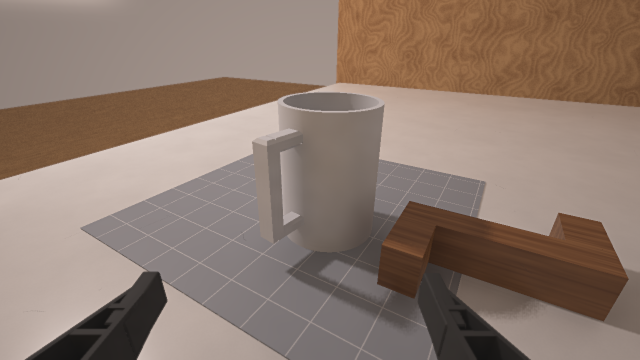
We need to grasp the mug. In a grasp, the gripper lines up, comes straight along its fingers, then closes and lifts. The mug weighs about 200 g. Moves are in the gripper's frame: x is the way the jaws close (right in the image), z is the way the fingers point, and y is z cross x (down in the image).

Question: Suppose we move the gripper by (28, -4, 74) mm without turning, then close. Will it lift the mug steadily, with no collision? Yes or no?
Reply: No

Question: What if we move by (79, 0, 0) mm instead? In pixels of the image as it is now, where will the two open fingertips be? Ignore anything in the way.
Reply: (357, 287) and (610, 288)

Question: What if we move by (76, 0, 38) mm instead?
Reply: (344, 232) and (541, 233)
